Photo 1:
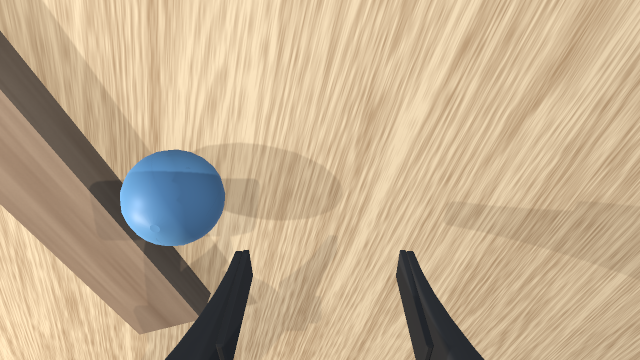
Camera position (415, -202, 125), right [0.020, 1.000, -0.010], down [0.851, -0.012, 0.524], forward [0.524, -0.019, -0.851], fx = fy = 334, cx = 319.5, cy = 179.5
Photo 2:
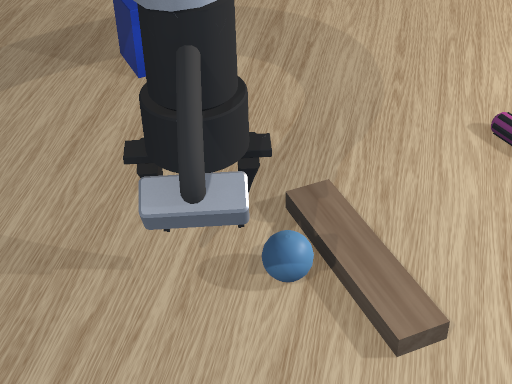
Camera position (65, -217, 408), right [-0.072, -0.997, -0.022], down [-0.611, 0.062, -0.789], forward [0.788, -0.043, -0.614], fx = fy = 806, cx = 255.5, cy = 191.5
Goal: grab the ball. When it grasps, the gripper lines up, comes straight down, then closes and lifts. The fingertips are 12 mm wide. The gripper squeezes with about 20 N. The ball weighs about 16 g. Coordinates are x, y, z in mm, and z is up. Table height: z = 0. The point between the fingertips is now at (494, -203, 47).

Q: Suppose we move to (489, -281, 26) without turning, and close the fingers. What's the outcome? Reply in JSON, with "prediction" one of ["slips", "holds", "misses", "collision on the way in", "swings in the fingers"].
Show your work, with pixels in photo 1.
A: Open fingertips: (52, 212) and (178, 212)
Their height above the table: 26 mm
Way in: a finger hits the ball at (168, 227).
Answer: {"prediction": "collision on the way in"}

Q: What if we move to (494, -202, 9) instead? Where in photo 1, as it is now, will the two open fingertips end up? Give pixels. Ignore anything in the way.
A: (269, 196) and (382, 196)
